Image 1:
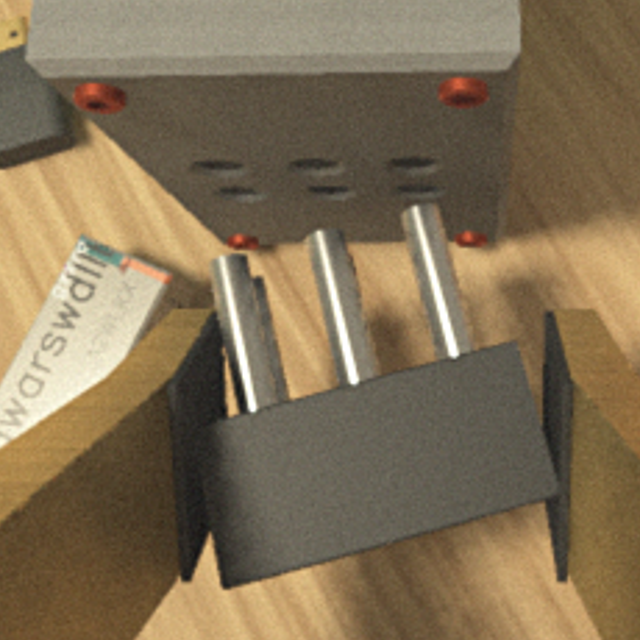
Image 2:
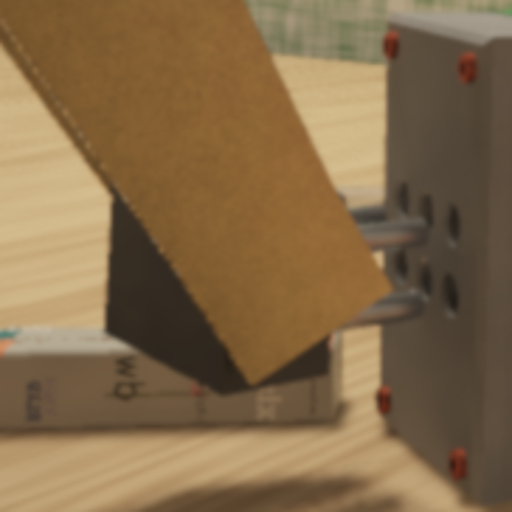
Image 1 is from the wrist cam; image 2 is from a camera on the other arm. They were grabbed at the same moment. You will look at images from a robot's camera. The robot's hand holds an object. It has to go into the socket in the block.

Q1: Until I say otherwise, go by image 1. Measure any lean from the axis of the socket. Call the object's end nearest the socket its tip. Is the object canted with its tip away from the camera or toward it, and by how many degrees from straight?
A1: Tip away from the camera, 4°
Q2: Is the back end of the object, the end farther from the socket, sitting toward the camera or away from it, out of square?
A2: Toward the camera
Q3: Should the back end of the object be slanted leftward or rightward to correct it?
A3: It should be slanted leftward.
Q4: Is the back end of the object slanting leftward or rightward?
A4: It slants rightward.
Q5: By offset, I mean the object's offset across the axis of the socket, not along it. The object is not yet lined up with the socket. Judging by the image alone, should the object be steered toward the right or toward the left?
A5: Toward the left
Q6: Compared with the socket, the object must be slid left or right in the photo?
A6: Left
